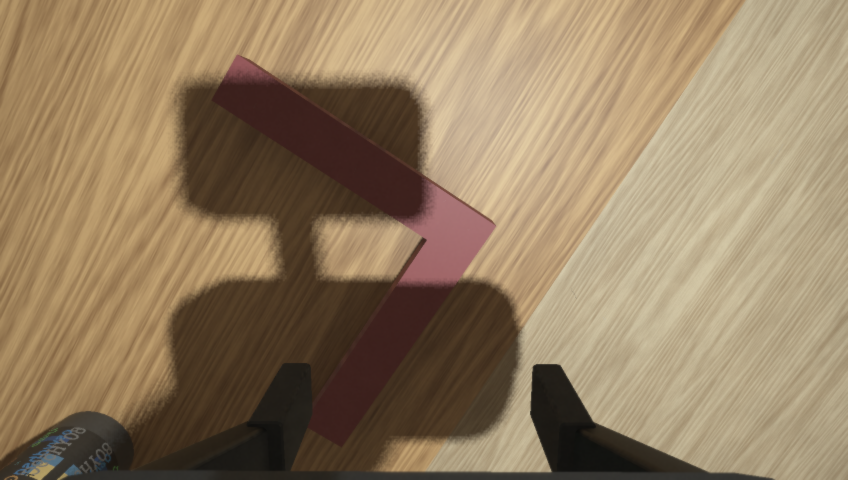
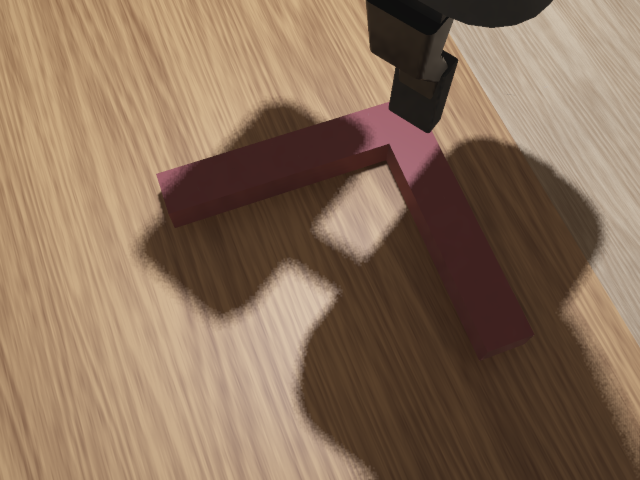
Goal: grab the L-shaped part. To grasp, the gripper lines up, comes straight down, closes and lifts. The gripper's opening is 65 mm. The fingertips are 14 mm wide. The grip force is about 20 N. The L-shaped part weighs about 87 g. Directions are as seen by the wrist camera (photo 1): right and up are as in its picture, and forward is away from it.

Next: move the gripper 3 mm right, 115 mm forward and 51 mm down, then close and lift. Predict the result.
A finger hits the L-shaped part on the way in.

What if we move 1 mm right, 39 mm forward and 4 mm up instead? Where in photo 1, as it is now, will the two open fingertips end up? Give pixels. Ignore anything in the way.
[335, 349] and [511, 350]

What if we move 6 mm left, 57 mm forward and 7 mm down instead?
[327, 368] and [488, 369]

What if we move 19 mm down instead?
[312, 453] and [530, 454]

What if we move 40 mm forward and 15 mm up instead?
[334, 319] and [509, 320]

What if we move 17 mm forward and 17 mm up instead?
[323, 324] and [520, 325]

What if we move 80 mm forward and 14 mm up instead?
[349, 307] and [495, 307]
